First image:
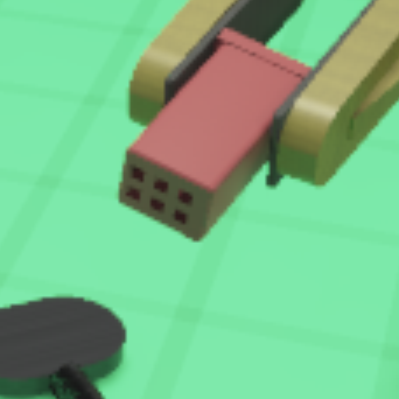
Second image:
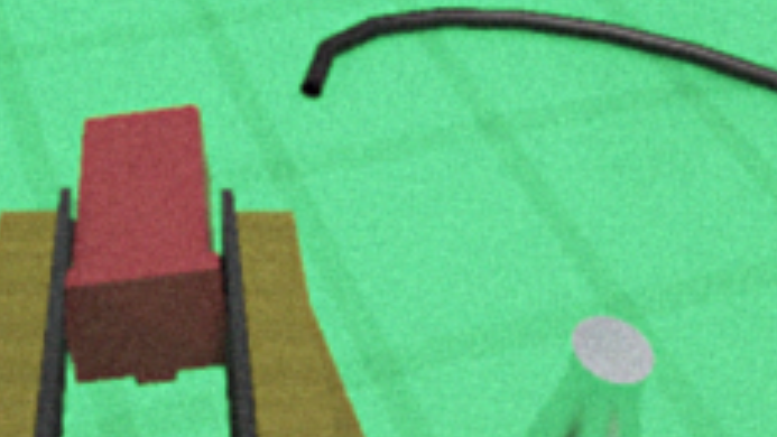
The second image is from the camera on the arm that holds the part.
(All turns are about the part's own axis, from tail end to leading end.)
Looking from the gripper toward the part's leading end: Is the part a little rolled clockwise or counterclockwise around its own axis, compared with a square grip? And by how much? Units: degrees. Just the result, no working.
counterclockwise, 9°
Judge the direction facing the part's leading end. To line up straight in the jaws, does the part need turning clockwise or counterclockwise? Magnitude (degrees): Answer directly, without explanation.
counterclockwise, 9°
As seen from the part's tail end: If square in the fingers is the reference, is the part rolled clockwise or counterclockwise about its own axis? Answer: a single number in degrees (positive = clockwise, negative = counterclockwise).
-9
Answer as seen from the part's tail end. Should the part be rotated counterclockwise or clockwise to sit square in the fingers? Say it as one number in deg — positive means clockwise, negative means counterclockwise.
9
